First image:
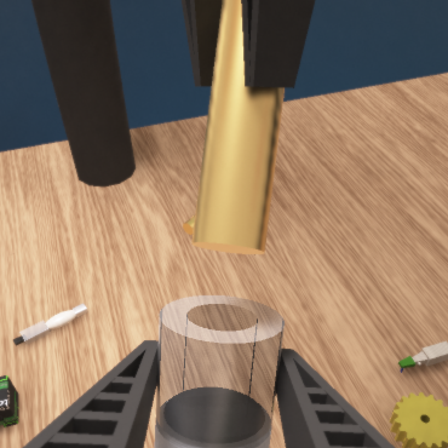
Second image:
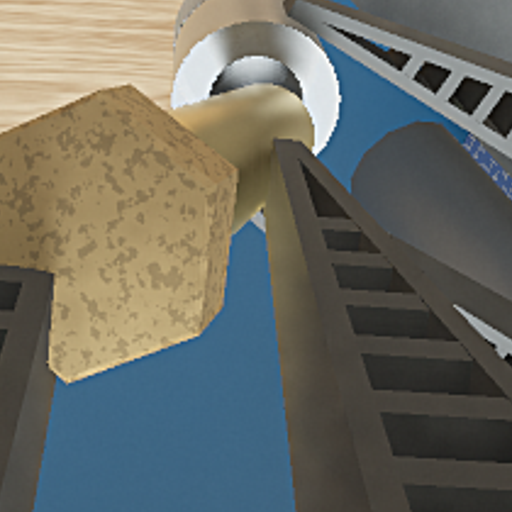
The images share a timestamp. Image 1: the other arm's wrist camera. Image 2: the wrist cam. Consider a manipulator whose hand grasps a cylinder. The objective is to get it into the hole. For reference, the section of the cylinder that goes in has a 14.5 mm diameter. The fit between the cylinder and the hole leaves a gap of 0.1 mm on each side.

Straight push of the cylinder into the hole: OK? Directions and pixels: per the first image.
No. Tilt the cylinder's rear end 2° left and 21° closer to the camera, pivoting on its leading end. Then slide it straight in.
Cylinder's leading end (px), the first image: (228, 248)
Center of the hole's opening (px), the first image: (222, 316)
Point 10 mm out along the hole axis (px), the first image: (226, 270)
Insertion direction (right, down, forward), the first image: [-0.09, 0.94, 0.32]
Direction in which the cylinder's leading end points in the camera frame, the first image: [-0.12, 0.99, -0.03]
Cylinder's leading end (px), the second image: (263, 135)
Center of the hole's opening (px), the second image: (255, 102)
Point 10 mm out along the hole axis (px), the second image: (260, 124)
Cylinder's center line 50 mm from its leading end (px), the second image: (157, 195)
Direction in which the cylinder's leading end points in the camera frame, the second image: [0.23, -0.03, 0.97]
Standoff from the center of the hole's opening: 14.5 mm
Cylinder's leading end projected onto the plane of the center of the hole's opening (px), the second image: (256, 102)
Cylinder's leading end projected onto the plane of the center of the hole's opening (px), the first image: (222, 316)
